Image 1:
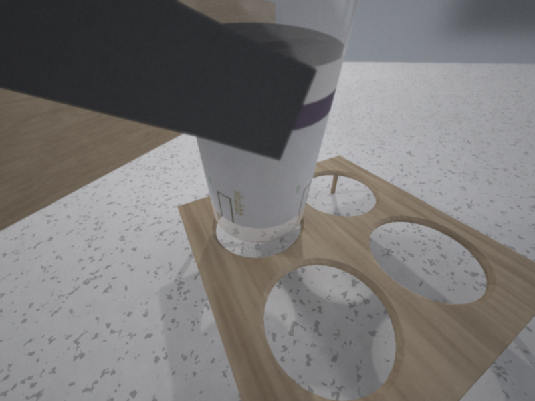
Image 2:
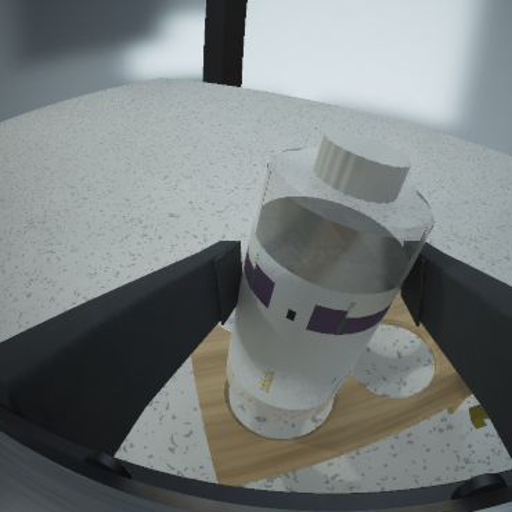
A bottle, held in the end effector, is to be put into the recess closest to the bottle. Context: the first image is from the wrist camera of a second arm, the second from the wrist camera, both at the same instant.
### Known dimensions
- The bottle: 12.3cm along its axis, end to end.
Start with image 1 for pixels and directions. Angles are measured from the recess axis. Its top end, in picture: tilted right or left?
right
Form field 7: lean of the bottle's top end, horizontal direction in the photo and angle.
Right, 3.1°
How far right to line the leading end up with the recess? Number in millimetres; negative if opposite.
-1.4
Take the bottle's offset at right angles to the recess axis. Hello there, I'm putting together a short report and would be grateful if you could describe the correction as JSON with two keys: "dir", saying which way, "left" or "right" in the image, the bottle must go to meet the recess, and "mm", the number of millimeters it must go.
{"dir": "left", "mm": 1.4}
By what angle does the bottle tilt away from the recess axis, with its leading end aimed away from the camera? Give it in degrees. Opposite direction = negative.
11.0
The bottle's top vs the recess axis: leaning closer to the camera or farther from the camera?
closer
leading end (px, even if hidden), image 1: (259, 205)
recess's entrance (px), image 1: (258, 220)
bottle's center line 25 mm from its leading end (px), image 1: (259, 177)
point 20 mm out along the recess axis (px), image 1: (256, 197)
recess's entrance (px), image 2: (281, 389)
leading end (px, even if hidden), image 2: (281, 375)
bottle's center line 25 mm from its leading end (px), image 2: (292, 347)
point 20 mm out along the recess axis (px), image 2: (281, 370)
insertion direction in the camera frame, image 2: [-0.12, 0.84, 0.53]
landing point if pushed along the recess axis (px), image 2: (281, 387)
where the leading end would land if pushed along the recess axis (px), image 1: (260, 220)
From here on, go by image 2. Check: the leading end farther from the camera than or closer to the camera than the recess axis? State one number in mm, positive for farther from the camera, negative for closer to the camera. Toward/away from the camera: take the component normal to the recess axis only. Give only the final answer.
1.4
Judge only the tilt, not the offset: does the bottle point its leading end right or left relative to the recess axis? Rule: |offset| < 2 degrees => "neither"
left
